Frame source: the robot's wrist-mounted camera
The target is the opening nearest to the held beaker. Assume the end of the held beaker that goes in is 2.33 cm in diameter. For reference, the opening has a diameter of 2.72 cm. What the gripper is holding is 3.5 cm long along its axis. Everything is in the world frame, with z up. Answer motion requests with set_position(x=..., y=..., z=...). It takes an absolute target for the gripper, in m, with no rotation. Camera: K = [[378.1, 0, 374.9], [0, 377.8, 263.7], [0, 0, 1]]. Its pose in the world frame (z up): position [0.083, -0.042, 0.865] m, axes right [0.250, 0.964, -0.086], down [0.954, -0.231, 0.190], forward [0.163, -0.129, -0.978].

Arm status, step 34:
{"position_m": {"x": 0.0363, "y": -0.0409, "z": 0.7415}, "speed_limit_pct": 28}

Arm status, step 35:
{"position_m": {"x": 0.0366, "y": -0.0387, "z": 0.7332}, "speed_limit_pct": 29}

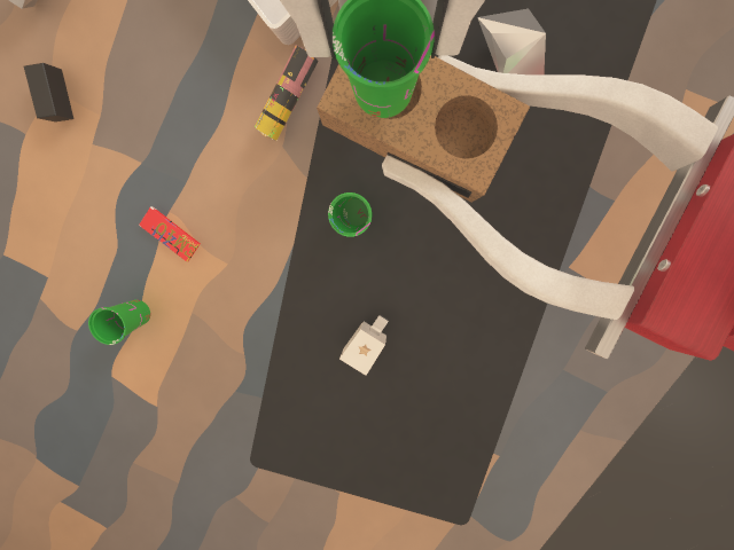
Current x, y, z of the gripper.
{"x": 0.0366, "y": -0.0387, "z": 0.7332}
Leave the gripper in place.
set_position(x=0.0366, y=-0.0387, z=0.7332)
